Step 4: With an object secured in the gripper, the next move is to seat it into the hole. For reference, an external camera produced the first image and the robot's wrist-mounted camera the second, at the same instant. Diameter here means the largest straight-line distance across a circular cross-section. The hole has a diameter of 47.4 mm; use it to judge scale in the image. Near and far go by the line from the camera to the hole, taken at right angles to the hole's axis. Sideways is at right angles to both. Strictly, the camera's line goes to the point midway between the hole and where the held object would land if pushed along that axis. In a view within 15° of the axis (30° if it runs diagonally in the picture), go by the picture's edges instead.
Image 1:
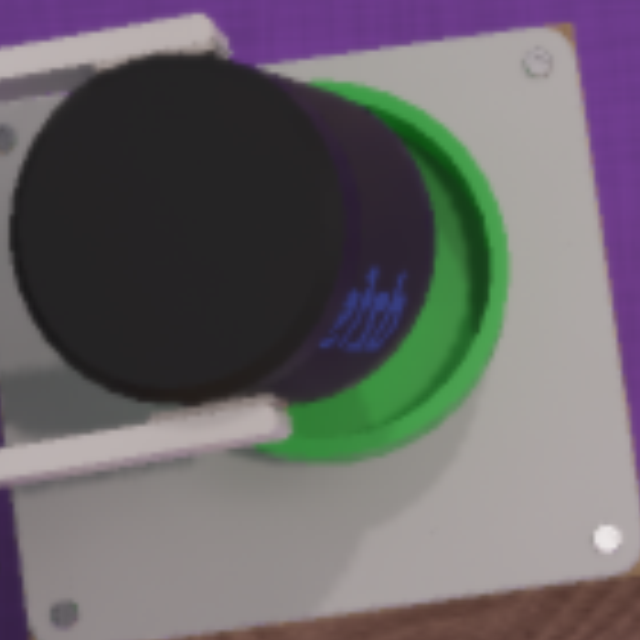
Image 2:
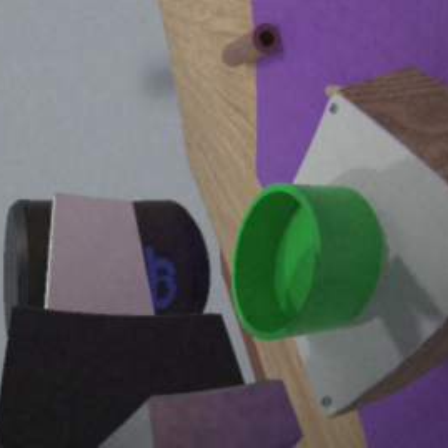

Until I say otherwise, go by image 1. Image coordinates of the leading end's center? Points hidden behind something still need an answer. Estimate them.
(284, 245)

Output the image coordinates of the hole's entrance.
(320, 267)

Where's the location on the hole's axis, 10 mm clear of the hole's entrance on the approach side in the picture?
(317, 260)

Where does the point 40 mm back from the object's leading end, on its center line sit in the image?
(185, 229)

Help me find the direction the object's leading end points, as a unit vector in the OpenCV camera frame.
[0.26, 0.03, 0.97]

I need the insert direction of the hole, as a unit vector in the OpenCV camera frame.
[0.01, 0.08, 1.00]

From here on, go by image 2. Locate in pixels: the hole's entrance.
(268, 262)

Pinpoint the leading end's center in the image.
(173, 268)

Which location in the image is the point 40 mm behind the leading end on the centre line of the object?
(31, 277)

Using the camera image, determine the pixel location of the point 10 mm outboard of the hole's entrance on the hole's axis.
(242, 262)

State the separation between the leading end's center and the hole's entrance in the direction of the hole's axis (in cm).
3.35 cm

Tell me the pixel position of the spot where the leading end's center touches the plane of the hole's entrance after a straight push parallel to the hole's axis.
(271, 269)

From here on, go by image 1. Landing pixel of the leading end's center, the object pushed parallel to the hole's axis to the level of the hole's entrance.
(297, 270)

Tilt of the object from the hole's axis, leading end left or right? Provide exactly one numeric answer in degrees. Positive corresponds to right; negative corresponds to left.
14

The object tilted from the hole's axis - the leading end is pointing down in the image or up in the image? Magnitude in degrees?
Up, 3°

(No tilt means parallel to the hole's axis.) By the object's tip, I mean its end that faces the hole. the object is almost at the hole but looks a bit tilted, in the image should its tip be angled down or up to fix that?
its tip should be angled down.

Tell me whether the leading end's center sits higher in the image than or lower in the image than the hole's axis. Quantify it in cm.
Lower, 0.03 cm
